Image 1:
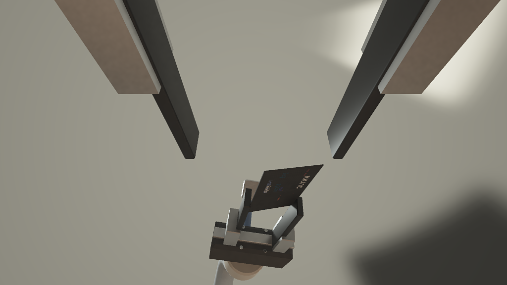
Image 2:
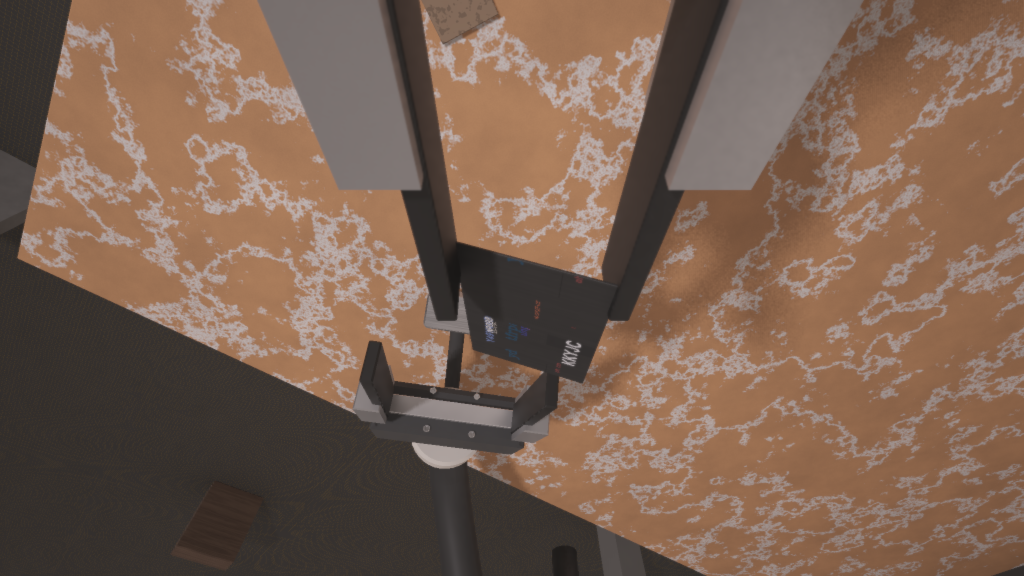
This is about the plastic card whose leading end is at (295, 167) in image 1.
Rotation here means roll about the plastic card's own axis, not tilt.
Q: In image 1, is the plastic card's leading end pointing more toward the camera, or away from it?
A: Toward

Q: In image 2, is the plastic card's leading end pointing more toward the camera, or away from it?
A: Away

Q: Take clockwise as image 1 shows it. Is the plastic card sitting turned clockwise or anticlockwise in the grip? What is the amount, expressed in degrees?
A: 18 deg anticlockwise

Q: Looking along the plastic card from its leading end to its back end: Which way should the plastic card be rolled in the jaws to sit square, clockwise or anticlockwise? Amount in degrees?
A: 18 deg clockwise

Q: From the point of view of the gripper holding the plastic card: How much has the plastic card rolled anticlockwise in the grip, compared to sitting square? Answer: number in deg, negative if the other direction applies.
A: -18
